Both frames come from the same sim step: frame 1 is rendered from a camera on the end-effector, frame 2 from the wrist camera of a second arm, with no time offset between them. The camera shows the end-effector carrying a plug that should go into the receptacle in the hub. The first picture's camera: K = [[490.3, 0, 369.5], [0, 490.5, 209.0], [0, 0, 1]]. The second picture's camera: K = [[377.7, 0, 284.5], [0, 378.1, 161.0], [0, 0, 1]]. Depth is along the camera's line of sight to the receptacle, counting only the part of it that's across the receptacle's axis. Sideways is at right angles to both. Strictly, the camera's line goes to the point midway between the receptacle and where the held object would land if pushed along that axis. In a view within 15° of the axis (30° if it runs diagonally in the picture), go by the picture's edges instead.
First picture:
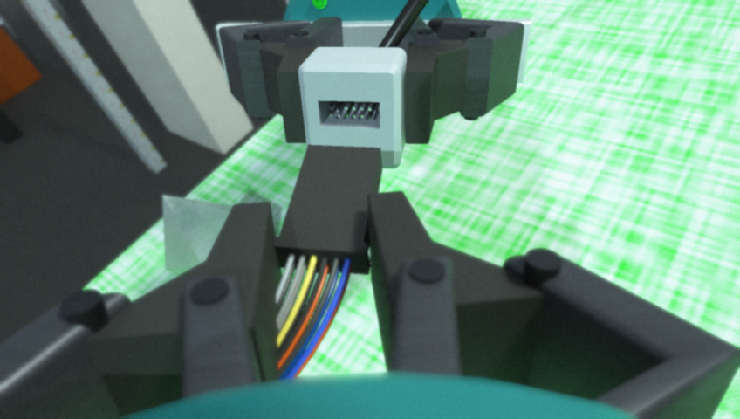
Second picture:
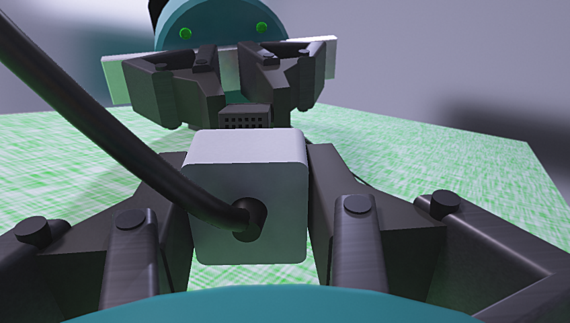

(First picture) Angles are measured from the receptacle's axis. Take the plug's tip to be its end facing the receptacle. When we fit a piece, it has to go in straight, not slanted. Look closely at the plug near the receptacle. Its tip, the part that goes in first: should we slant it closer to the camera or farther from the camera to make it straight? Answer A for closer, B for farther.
B
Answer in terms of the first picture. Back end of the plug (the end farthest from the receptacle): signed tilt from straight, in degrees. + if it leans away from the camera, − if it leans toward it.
16°
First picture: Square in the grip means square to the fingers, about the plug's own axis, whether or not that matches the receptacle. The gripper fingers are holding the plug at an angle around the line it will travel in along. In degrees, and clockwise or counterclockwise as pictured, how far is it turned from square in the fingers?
5 degrees, counterclockwise
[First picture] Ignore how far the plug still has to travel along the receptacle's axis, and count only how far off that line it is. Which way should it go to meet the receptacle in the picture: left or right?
Left
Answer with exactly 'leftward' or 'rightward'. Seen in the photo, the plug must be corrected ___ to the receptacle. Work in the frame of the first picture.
leftward
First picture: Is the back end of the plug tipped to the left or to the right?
right
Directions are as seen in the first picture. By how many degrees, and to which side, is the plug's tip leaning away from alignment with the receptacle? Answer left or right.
8 degrees, left
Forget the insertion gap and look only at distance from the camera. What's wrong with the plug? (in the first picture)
Too close to the camera.
